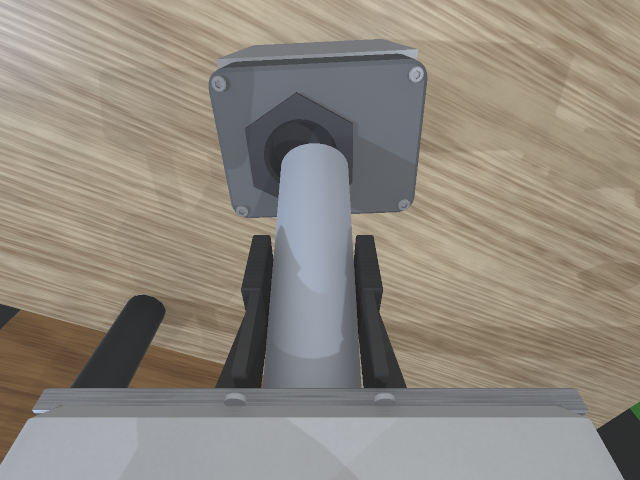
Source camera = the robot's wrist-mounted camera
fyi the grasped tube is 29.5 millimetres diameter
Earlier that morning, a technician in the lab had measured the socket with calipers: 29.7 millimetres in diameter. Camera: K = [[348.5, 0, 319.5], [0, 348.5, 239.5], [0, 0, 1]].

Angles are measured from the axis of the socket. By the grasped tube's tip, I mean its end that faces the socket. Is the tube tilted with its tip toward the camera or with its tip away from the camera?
It's tilted 25° with its tip toward the camera.
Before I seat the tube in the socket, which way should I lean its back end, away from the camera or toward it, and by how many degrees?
Toward the camera, by 25 degrees.
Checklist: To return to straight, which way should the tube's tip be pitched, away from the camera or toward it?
The tip should be pitched 25° away from the camera.
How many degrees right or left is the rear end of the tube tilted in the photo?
2° right.
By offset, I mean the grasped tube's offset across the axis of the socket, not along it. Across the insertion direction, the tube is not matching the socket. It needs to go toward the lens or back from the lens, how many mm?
Toward the lens, 2.7 mm.
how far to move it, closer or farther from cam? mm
closer, 2.7 mm
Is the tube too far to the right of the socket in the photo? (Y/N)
Y
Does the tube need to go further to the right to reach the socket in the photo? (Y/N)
N
